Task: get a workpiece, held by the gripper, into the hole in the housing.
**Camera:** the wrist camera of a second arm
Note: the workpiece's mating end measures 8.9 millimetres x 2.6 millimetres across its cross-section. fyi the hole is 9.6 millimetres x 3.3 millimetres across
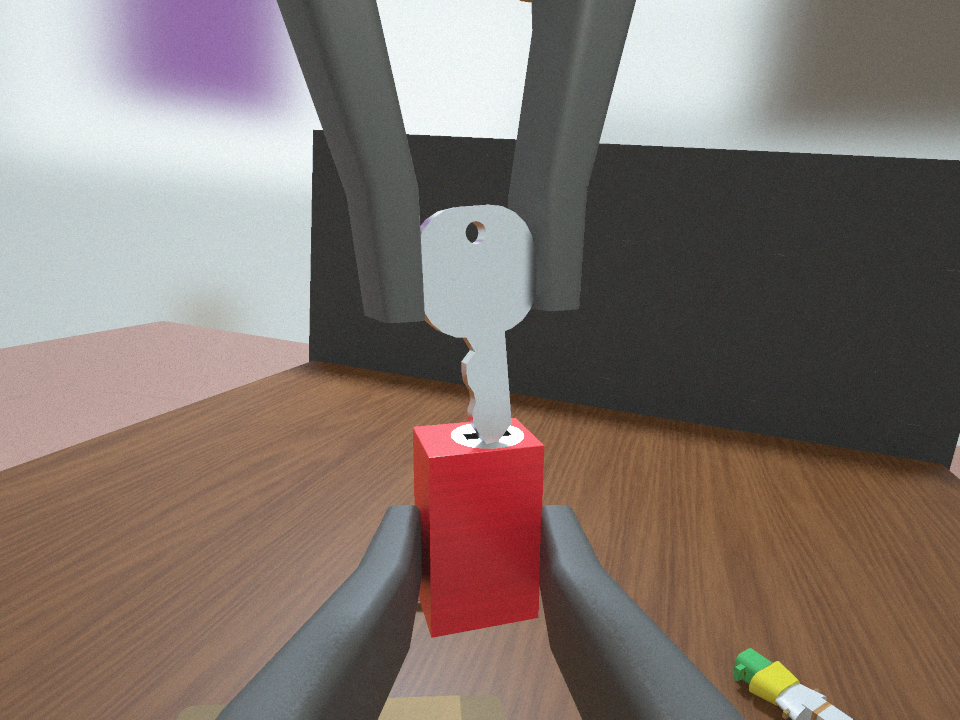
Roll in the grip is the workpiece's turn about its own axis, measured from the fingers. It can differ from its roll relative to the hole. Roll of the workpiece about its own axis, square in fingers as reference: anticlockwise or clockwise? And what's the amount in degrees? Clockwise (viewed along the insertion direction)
0.1° clockwise
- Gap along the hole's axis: 0 mm

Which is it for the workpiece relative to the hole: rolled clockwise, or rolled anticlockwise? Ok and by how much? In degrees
7.4° anticlockwise
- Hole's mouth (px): (487, 435)

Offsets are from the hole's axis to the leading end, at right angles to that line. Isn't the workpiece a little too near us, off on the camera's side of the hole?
Yes

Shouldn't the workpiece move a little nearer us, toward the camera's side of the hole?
No
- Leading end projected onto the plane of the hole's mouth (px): (489, 442)

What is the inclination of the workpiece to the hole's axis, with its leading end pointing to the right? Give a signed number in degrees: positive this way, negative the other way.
5.2
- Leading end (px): (489, 440)
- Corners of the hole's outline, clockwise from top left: (462, 434), (507, 430), (512, 435), (466, 440)

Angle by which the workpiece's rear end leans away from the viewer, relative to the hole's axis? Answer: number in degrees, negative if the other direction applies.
0.6

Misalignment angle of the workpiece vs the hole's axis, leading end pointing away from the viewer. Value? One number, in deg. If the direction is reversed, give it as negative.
-0.6
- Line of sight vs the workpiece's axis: 69.3°
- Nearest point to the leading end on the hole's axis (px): (487, 433)
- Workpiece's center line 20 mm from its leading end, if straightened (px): (490, 341)
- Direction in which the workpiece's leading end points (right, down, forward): [0.08, 0.97, 0.23]
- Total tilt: 5.2°
